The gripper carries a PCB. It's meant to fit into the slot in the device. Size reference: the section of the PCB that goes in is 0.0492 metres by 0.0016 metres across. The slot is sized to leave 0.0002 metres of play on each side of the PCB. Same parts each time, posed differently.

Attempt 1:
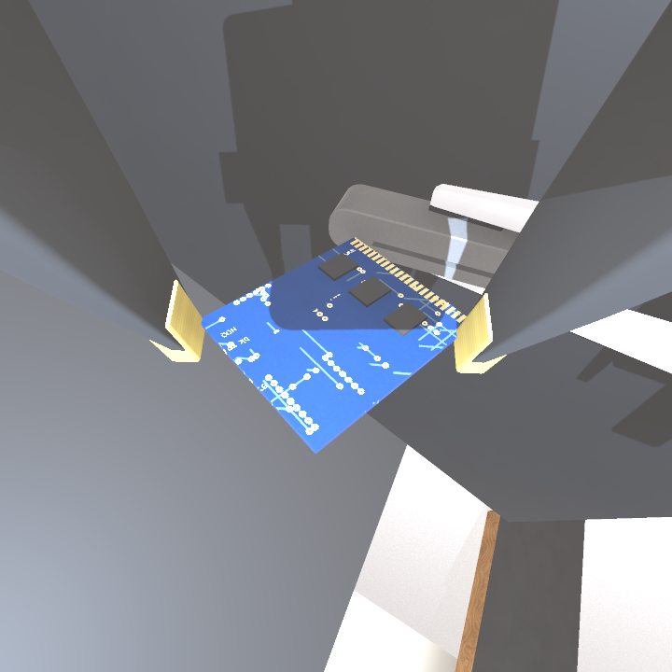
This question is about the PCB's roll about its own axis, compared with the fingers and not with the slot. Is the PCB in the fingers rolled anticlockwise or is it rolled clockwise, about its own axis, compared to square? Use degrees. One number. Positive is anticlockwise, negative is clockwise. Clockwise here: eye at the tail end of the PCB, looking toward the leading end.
-1

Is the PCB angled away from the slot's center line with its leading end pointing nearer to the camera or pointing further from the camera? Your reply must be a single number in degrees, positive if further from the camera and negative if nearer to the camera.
0

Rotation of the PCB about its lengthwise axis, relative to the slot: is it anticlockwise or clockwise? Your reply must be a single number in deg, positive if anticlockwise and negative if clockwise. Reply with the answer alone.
0
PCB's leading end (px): (409, 277)
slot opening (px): (445, 263)
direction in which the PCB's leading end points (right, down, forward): [0.74, -0.49, 0.45]

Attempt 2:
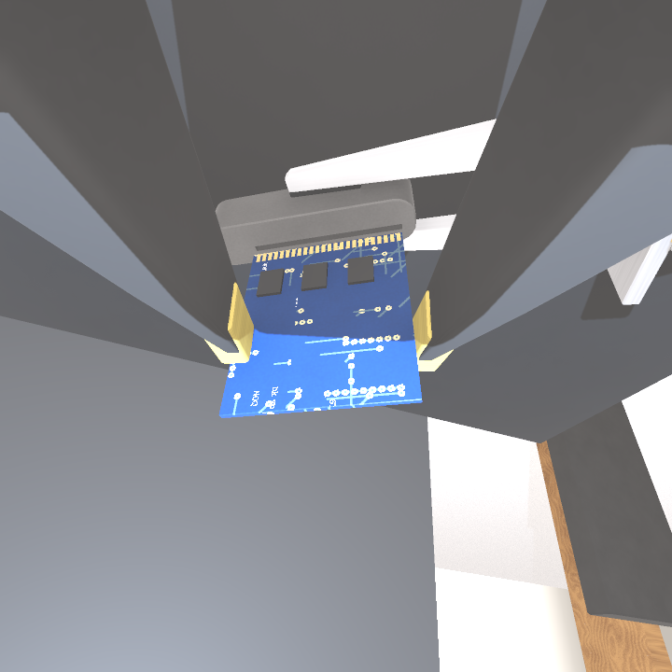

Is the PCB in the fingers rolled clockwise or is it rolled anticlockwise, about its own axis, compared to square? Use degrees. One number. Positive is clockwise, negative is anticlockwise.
-14

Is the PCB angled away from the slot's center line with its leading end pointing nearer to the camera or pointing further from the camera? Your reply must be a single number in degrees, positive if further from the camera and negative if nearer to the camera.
0

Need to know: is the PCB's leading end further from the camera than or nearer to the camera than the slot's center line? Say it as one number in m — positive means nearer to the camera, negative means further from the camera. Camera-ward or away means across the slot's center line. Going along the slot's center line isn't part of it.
0.0000

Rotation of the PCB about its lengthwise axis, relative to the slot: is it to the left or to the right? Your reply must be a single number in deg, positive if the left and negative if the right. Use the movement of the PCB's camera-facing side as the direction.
0
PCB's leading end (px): (326, 245)
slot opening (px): (326, 237)
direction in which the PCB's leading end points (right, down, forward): [0.02, -0.79, 0.61]

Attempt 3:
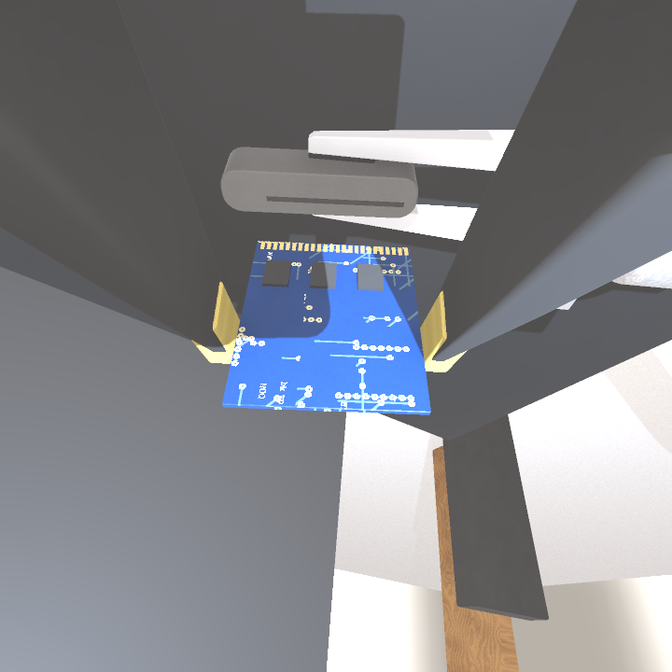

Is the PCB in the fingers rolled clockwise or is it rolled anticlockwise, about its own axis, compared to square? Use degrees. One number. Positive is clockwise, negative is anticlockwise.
0

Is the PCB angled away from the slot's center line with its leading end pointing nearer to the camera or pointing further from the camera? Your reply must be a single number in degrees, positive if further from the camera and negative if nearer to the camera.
0

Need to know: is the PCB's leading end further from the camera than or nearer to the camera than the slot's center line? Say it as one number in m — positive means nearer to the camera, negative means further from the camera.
0.0000

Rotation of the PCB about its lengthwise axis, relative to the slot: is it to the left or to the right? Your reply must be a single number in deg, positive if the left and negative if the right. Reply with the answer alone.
0
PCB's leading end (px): (333, 245)
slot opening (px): (335, 201)
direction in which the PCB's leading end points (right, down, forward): [0.02, -0.79, 0.61]

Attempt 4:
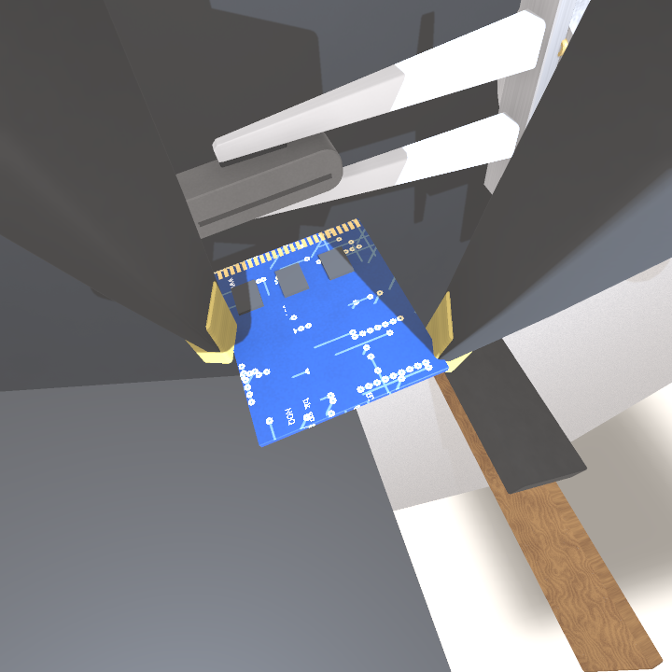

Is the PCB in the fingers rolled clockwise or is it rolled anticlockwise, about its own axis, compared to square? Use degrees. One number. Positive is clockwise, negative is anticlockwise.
-11

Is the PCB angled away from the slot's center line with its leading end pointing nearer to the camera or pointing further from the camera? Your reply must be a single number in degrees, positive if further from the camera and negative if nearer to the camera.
0

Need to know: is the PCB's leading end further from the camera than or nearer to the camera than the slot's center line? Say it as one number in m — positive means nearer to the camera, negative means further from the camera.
0.0000

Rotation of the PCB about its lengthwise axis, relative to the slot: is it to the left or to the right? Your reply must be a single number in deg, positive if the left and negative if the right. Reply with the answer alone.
0
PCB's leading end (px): (286, 246)
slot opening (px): (266, 199)
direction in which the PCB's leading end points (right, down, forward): [-0.35, -0.77, 0.53]

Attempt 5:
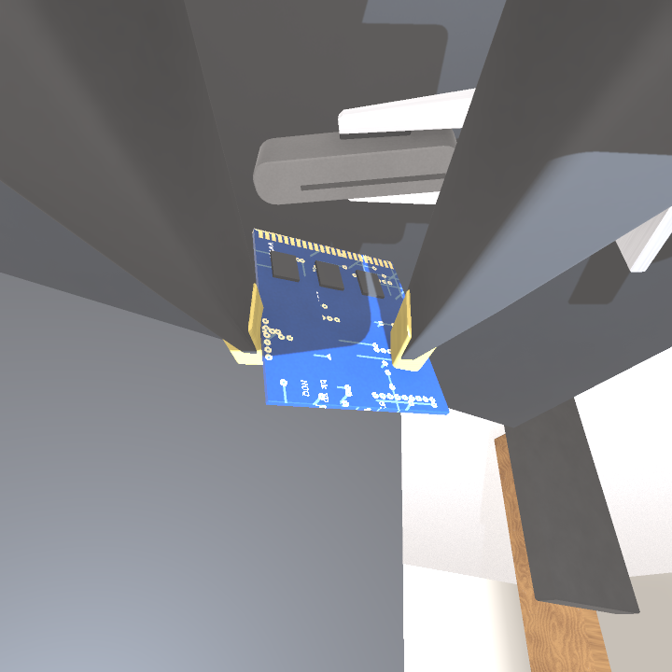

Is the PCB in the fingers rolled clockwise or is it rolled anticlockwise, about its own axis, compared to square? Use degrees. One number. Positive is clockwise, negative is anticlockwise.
22

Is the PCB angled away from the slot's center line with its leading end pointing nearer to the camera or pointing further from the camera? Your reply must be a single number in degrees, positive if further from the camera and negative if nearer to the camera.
1

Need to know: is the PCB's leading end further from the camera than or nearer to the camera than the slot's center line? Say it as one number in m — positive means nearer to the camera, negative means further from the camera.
-0.0086

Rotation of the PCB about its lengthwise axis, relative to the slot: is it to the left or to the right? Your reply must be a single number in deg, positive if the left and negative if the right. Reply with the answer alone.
-31
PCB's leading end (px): (327, 247)
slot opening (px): (372, 182)
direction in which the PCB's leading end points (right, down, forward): [-0.17, -0.78, 0.60]

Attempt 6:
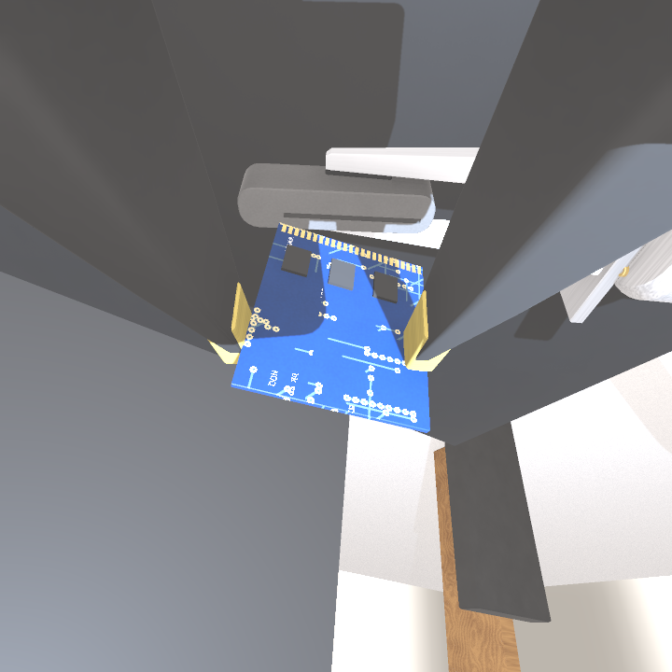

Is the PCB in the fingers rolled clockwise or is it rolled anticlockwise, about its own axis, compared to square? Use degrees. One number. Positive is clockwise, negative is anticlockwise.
15

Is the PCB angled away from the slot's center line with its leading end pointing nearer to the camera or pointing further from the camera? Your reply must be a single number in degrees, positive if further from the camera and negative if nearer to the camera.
0

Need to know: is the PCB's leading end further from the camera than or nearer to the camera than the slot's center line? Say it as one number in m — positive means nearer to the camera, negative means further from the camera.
0.0033

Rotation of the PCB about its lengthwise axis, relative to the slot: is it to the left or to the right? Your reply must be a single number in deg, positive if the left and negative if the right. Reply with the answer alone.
-15
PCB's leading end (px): (352, 246)
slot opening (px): (352, 218)
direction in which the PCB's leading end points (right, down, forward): [0.10, -0.79, 0.61]

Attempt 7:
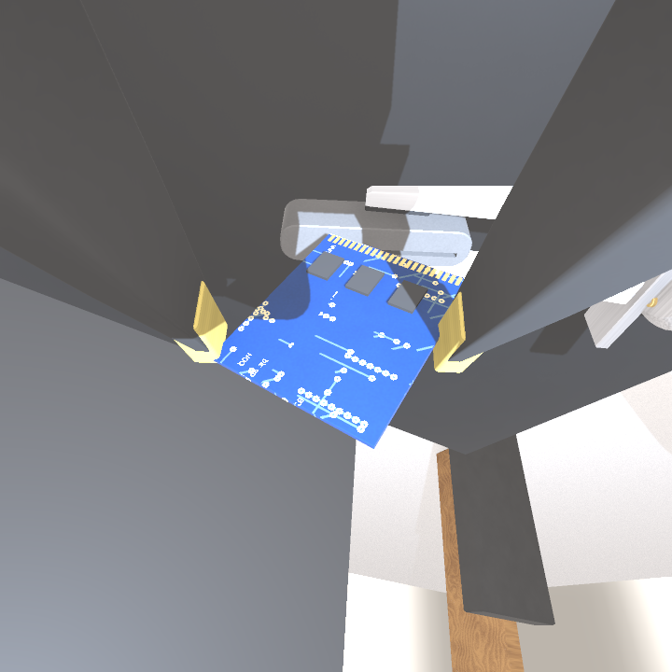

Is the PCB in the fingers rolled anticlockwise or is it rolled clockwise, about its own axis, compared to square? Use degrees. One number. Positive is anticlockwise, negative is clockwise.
7

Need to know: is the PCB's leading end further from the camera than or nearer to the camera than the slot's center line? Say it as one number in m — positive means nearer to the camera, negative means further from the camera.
0.0146

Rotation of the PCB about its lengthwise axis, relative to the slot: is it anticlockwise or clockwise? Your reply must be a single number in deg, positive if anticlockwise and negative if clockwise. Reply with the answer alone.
6
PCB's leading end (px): (395, 256)
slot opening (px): (390, 252)
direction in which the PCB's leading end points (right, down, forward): [0.53, -0.68, 0.50]
